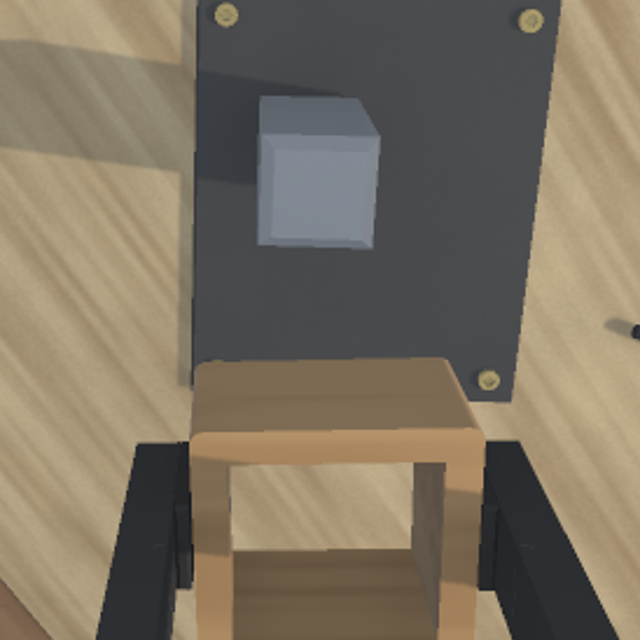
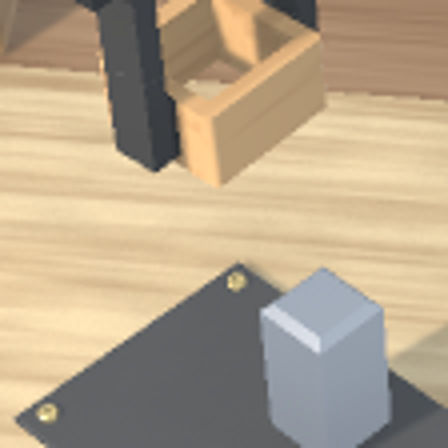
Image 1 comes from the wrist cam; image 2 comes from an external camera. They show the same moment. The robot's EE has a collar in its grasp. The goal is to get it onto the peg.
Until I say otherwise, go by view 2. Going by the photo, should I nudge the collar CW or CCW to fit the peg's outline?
Nudge it 3° CW.

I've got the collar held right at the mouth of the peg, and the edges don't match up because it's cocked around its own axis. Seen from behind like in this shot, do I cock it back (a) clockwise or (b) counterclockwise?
a

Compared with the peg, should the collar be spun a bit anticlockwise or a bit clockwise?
clockwise

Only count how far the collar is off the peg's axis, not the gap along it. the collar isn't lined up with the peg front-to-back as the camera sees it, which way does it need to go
forward, toward the camera

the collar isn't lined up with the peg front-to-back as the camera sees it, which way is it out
back, away from the camera

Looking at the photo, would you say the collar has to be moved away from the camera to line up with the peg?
No

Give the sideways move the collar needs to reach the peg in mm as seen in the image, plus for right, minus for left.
+17.0 mm

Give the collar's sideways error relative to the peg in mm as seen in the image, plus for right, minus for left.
-17.0 mm
